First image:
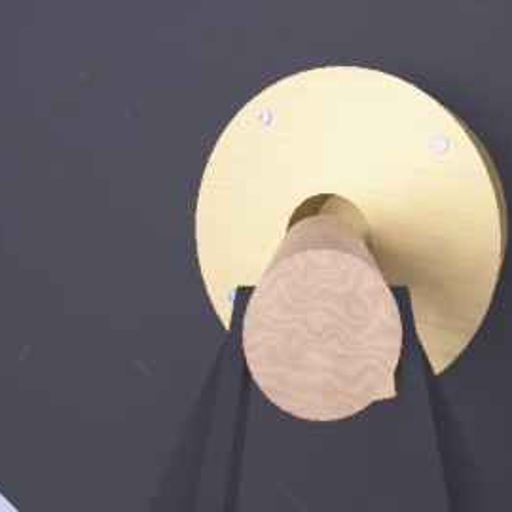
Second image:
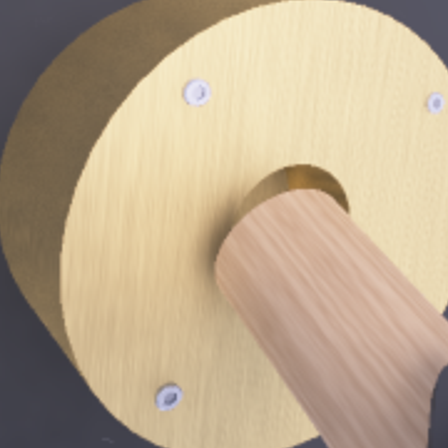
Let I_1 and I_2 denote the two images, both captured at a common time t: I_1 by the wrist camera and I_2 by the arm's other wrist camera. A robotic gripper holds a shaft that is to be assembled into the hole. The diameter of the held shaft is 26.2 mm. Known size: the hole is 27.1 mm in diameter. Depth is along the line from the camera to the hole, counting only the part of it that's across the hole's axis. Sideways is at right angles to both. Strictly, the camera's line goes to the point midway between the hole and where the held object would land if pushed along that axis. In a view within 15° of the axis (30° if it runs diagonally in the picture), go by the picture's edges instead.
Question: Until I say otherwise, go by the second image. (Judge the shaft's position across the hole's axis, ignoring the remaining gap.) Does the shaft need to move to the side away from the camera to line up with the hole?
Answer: Yes
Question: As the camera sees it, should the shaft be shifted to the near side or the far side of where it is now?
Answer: the far side
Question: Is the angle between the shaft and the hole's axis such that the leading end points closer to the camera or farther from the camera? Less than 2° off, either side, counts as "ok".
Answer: closer
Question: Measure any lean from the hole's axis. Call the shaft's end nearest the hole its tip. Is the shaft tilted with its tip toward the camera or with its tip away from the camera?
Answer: It's tilted 14° with its tip toward the camera.
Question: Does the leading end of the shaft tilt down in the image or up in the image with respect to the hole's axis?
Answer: up
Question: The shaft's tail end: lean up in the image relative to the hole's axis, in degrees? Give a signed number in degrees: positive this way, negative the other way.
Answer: -16
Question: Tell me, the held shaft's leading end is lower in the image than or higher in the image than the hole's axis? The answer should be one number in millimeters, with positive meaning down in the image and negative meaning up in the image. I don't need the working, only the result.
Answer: 3.7
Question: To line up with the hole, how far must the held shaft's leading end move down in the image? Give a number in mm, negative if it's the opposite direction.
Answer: -3.7
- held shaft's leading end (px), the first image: [322, 262]
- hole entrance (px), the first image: [327, 240]
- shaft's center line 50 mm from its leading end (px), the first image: [322, 307]
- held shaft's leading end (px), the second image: [281, 246]
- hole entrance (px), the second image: [293, 230]
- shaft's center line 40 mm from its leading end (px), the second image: [407, 403]
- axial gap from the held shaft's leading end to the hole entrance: 4.7 mm
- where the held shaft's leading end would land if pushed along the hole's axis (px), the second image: [268, 238]
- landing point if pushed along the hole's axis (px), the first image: [328, 260]
